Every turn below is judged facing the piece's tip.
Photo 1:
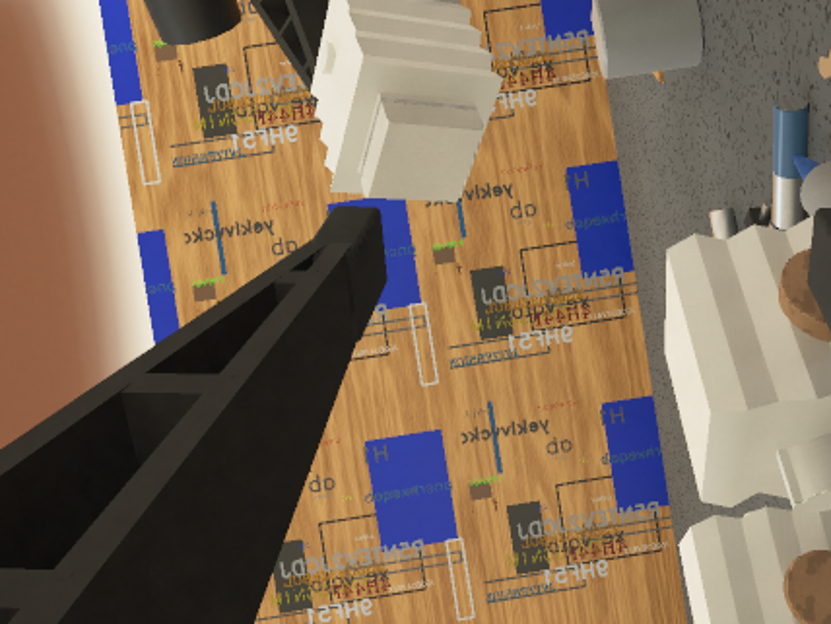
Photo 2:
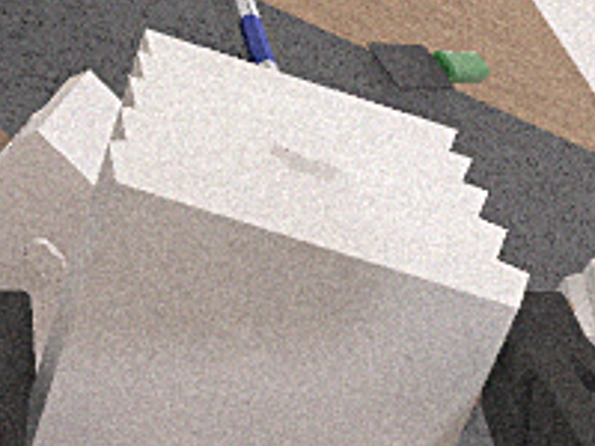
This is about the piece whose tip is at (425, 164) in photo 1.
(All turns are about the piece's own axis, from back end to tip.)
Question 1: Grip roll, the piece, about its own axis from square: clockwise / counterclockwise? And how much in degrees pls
counterclockwise, 19°

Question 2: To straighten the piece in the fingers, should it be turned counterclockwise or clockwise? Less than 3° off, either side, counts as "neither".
clockwise

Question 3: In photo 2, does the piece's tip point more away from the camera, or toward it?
away
